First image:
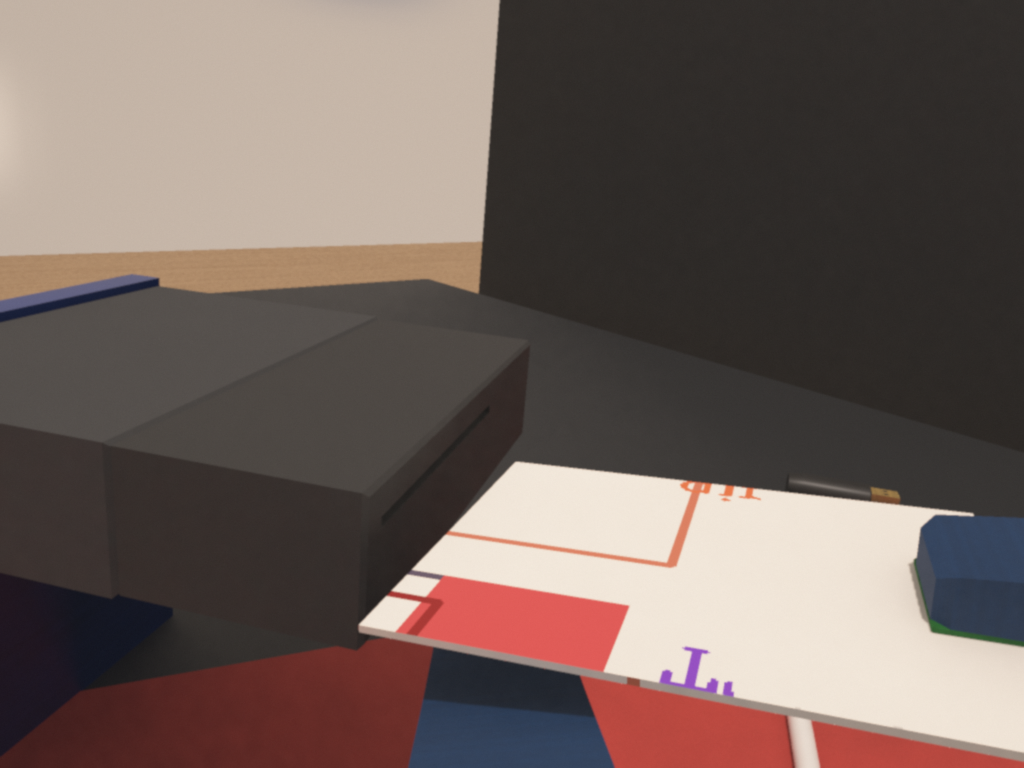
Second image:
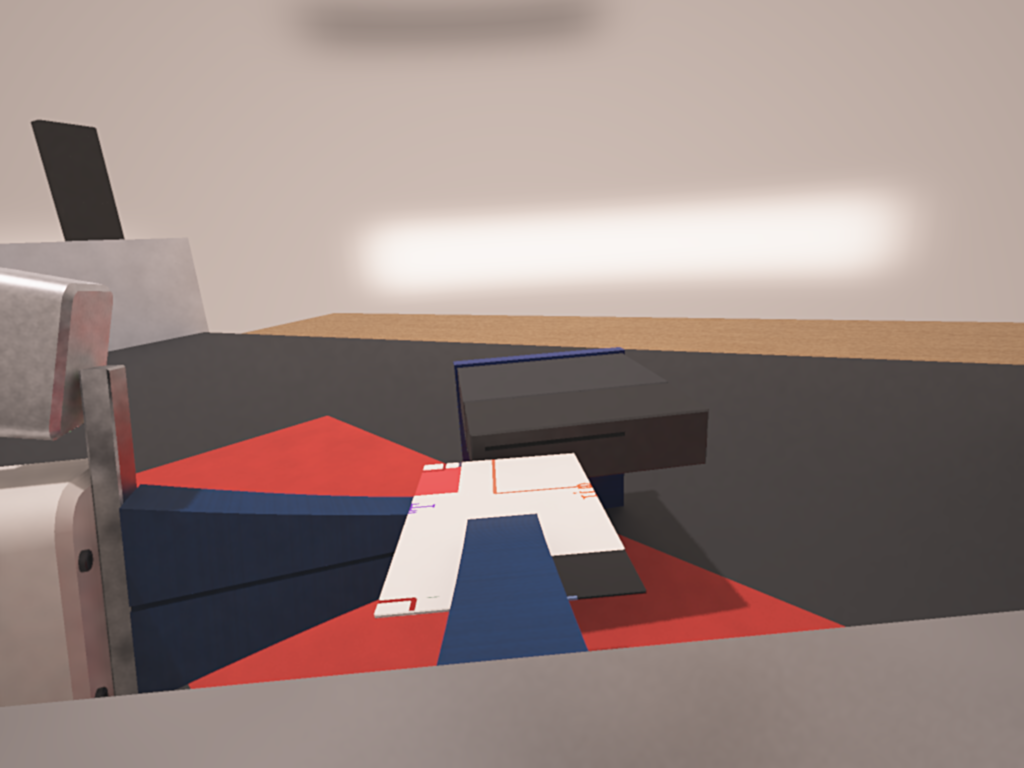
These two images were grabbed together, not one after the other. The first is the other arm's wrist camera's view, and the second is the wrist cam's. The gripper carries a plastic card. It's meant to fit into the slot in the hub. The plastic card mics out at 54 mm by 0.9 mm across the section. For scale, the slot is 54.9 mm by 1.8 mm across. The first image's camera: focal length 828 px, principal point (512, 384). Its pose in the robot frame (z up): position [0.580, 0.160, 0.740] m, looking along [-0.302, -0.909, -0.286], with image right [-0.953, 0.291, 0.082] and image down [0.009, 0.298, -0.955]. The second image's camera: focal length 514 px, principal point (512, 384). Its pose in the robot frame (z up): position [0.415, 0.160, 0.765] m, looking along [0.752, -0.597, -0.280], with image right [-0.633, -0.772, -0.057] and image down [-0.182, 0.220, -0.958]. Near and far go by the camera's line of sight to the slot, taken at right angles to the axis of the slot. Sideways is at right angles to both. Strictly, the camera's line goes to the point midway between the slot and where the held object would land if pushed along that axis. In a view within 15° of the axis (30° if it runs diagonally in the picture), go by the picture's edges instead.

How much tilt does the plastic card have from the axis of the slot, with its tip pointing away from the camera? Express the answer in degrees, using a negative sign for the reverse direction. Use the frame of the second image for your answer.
7

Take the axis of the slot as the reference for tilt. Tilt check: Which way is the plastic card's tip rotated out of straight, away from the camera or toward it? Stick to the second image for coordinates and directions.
The tip is rotated 7° away from the camera.

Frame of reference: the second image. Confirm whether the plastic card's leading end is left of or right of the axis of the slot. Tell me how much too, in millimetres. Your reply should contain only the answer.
left, 22.1 mm

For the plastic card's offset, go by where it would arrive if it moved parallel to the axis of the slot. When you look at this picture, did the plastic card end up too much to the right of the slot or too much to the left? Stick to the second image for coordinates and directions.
left

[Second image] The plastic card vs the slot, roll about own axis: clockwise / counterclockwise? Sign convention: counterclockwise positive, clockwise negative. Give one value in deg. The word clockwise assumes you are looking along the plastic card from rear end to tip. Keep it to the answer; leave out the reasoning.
0

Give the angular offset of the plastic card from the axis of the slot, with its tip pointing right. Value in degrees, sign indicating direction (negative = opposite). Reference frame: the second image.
3

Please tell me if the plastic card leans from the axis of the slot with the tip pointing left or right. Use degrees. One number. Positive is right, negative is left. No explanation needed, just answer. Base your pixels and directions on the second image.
3
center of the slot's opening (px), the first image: (445, 454)
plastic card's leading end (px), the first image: (452, 528)
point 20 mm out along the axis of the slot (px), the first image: (561, 475)
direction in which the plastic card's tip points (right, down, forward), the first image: [-0.95, -0.08, 0.32]
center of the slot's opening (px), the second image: (556, 441)
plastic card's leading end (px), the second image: (499, 460)
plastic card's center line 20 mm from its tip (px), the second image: (501, 481)
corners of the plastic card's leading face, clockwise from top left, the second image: (428, 465), (570, 453), (570, 456), (429, 467)
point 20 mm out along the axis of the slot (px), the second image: (569, 463)
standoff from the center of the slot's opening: 8.9 mm
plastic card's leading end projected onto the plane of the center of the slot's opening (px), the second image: (497, 450)
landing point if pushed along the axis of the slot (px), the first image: (393, 517)
